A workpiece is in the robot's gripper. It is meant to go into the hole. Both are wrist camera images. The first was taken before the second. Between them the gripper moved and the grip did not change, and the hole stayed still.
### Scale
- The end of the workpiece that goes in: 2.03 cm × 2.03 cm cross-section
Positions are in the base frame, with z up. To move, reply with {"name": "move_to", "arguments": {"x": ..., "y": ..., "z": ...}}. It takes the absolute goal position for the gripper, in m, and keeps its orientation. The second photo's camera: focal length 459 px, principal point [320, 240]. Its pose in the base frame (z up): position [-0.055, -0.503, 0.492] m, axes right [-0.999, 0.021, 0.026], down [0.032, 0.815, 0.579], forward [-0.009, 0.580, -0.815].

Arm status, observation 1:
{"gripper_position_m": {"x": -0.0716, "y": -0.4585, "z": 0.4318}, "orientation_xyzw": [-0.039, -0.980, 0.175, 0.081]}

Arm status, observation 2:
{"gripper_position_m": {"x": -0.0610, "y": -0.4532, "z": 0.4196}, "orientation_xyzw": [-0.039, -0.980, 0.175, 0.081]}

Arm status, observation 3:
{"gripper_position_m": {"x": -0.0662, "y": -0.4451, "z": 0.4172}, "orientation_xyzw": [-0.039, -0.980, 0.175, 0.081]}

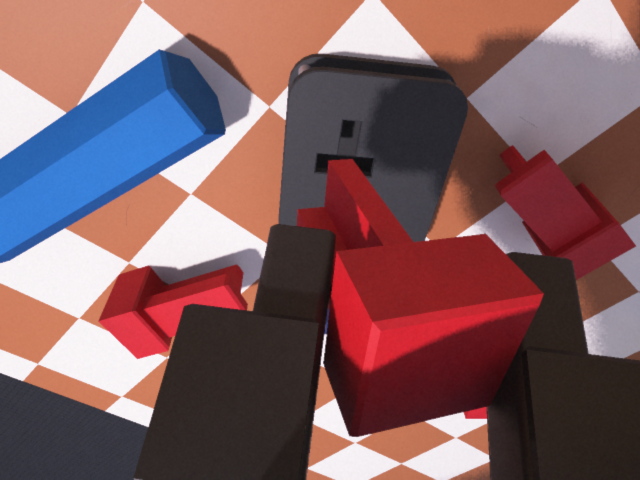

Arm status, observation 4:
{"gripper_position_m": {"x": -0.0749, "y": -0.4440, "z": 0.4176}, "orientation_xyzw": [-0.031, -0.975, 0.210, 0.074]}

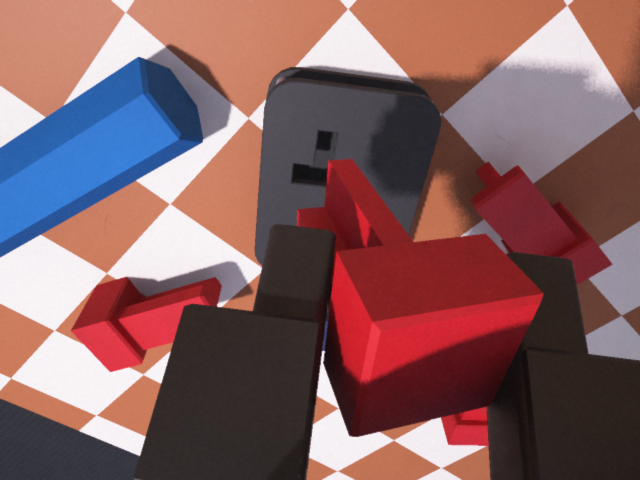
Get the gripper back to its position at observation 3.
{"name": "move_to", "arguments": {"x": -0.0662, "y": -0.4451, "z": 0.4172}}
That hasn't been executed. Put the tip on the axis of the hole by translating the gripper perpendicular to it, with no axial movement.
{"name": "move_to", "arguments": {"x": -0.0733, "y": -0.4325, "z": 0.4176}}
